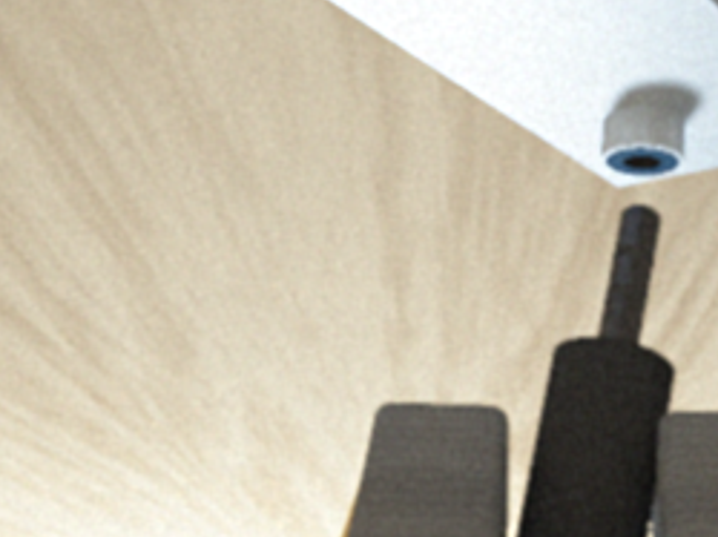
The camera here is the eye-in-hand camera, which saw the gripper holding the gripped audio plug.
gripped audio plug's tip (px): [642, 211]
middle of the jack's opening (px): [642, 161]
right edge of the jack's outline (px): [662, 162]
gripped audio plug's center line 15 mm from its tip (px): [611, 374]
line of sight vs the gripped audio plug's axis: 60.3°
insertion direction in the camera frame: [0.02, -0.97, 0.23]
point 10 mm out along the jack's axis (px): [640, 265]
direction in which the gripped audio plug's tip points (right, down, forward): [0.16, -0.91, 0.39]
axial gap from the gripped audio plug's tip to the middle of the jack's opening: 8.9 mm
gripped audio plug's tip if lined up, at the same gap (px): [640, 253]
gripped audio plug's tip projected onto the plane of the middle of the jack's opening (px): [644, 112]
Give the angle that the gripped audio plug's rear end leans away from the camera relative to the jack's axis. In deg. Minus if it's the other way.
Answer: -9.7
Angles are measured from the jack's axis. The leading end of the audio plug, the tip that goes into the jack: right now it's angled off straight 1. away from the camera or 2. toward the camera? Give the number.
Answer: 1
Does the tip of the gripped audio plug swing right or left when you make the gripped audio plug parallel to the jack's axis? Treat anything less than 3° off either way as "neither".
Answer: left
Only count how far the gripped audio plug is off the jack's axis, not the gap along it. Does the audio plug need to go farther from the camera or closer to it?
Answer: Farther from the camera, by 10.9 mm.
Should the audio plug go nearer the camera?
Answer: No
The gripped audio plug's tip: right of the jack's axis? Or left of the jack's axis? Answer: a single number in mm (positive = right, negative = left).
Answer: +0.1
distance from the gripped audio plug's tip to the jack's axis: 10.9 mm
